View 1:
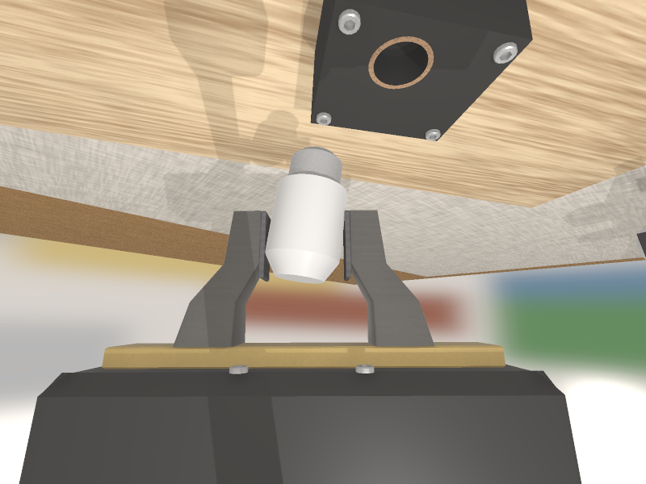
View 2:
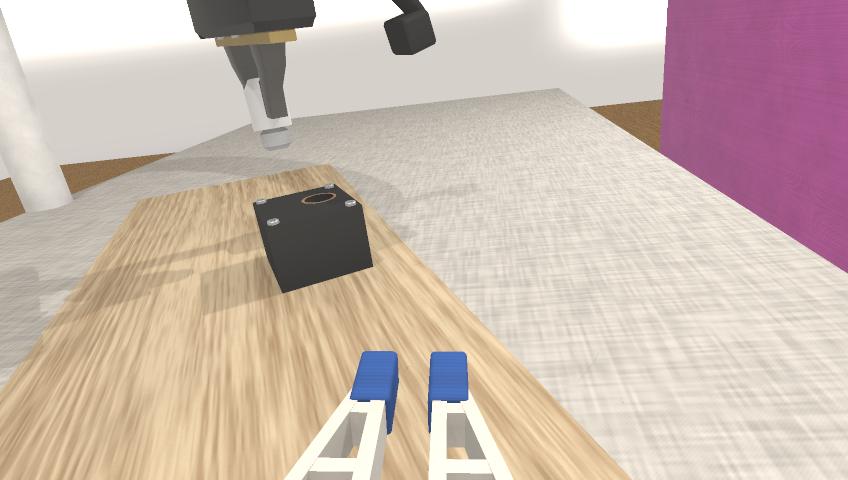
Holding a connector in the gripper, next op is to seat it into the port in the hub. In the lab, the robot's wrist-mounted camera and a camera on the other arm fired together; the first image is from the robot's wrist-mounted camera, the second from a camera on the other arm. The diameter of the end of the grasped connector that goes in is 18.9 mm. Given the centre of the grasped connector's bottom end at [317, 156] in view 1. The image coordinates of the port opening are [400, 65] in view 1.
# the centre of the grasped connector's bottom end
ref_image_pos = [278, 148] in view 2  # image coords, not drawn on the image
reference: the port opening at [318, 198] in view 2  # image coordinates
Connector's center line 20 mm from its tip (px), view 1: [310, 206]
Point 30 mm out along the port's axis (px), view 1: [402, 137]
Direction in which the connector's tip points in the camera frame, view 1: [0.13, -0.96, 0.26]
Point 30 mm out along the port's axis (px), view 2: [309, 153]
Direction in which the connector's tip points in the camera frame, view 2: [0.16, 0.94, 0.30]
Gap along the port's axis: 0.0323 m
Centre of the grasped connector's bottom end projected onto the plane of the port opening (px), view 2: [289, 194]
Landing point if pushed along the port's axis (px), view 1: [321, 84]
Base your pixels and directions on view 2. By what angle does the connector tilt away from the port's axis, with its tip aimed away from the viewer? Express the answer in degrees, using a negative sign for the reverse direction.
-5
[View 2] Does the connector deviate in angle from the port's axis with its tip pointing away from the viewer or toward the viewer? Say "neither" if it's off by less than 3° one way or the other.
Toward
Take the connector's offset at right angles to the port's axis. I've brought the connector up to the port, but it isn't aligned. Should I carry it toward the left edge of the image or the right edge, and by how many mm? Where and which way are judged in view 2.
The right edge, 18.5 mm
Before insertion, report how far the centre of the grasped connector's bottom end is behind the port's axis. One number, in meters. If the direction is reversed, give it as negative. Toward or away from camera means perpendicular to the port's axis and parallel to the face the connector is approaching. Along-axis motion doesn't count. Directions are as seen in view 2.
0.0241
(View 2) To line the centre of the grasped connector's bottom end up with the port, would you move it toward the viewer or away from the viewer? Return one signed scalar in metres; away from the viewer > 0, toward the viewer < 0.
-0.0241
